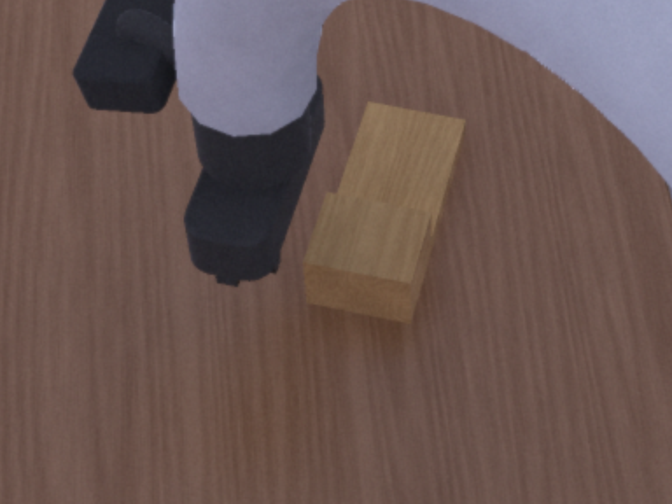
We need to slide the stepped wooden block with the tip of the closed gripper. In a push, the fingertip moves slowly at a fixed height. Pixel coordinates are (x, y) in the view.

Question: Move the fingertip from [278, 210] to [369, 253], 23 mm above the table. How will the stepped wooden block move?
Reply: It slides, and turns counterclockwise by about 25° (seen from above).
